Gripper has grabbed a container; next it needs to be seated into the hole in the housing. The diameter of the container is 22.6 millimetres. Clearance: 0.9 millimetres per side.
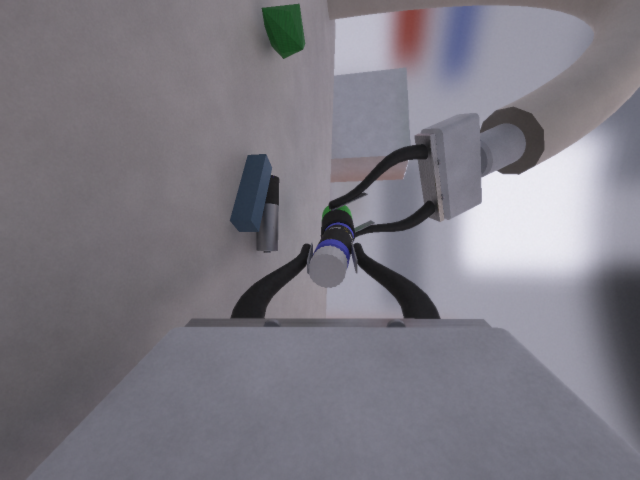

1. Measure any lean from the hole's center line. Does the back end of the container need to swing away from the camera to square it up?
Yes

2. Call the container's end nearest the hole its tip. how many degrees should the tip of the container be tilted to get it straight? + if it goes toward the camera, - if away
+7°

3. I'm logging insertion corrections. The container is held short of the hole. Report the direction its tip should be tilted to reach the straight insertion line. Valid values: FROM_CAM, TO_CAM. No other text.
TO_CAM

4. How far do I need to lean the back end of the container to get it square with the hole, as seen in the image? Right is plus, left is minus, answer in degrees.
8°

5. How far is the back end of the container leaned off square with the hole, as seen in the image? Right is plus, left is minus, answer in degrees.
-8°

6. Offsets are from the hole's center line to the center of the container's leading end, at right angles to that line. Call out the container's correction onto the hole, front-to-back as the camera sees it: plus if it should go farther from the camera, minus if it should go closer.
+5 mm

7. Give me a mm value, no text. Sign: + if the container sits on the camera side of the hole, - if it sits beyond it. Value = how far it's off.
5

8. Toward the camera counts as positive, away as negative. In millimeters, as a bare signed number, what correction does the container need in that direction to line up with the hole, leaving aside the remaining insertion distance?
-5
